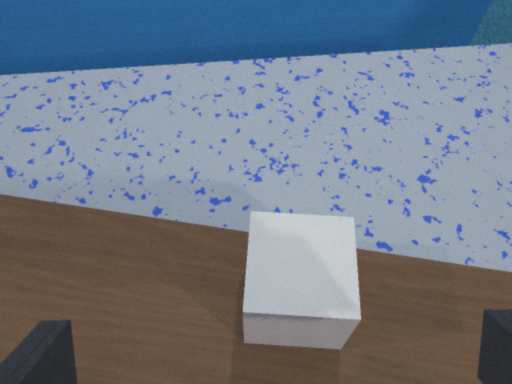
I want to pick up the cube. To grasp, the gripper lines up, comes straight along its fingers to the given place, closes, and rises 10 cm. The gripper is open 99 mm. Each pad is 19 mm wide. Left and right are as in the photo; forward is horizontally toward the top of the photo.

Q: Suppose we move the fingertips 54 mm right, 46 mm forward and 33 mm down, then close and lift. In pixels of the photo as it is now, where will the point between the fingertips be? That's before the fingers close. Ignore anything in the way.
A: (417, 242)

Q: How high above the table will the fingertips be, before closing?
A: 35 mm

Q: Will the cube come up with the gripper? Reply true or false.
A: false

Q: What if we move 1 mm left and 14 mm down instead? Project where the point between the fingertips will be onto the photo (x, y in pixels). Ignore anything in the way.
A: (272, 361)

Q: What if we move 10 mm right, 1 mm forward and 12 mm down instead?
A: (313, 357)

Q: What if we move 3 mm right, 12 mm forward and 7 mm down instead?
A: (289, 310)

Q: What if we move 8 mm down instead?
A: (277, 356)

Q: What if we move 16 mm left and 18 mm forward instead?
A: (217, 277)

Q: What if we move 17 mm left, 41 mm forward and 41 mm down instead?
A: (225, 262)

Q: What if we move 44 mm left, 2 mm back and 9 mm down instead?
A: (107, 364)
